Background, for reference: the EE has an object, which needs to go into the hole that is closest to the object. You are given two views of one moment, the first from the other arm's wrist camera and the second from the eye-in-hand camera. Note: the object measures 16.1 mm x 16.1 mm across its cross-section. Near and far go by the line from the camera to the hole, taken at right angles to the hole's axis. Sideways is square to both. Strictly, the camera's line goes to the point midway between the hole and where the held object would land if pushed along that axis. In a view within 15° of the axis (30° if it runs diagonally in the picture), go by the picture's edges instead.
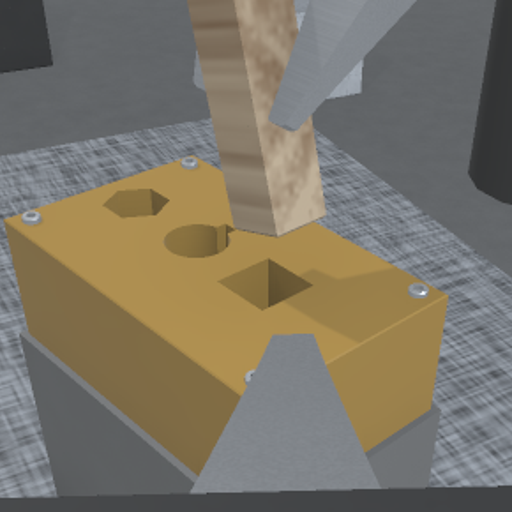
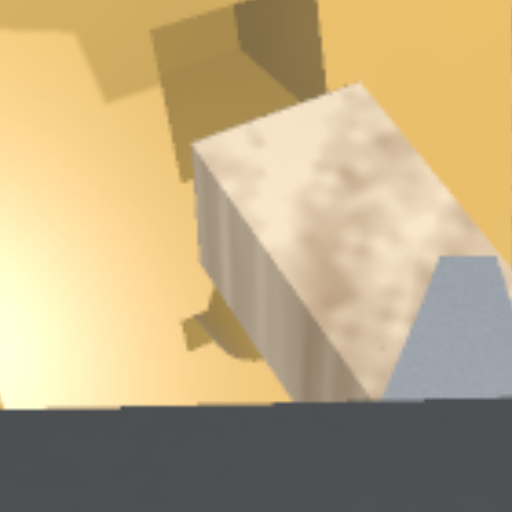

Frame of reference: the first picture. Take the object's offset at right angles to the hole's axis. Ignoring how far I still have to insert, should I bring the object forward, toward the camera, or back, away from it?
I should bring it forward.
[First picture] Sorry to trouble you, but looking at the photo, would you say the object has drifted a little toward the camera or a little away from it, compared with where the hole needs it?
away
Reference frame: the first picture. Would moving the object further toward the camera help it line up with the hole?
Yes
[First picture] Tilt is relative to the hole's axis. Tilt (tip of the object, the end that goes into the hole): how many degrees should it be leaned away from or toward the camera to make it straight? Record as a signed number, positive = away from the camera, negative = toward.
12°
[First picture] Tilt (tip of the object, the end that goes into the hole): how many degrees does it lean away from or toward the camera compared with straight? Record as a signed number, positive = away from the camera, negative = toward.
-12°
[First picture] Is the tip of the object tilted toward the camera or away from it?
toward
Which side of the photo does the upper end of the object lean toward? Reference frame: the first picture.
The left.
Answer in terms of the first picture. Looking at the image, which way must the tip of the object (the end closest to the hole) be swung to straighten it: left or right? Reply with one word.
left
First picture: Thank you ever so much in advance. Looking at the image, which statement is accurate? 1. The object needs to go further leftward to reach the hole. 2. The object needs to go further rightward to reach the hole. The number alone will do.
1
